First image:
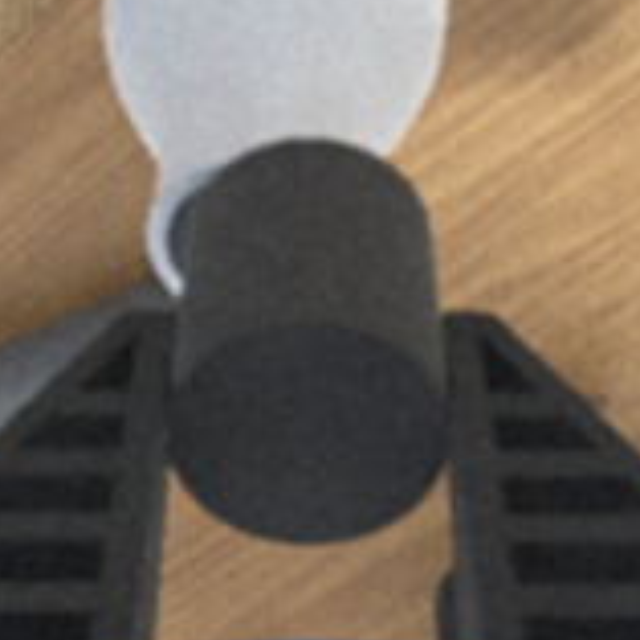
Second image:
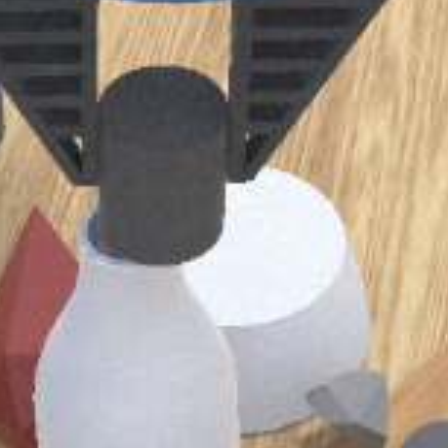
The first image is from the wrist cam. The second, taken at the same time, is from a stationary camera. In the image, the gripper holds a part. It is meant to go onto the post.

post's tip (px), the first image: (246,245)
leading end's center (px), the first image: (309,244)
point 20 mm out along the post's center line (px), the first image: (231,372)
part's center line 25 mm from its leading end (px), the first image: (308,402)
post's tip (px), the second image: (128,229)
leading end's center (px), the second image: (161,222)
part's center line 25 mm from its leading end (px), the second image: (163,127)
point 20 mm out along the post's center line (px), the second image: (125,156)
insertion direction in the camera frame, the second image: [-0.06, 0.76, 0.64]
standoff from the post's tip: 0.0007 m
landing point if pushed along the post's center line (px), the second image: (161,224)
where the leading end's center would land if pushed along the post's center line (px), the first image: (309,240)

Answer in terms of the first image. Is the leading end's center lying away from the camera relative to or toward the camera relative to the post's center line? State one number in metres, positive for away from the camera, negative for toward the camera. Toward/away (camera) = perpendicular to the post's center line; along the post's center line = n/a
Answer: -0.0013

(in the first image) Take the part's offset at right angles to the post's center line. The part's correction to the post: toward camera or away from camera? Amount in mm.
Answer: Away from camera, 1.3 mm.

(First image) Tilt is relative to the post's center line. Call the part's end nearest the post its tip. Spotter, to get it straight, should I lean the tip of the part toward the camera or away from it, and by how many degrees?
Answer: Toward the camera, 2°

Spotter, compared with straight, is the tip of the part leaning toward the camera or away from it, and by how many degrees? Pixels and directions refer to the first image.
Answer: Away from the camera, 2°

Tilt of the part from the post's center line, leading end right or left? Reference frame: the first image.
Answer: left
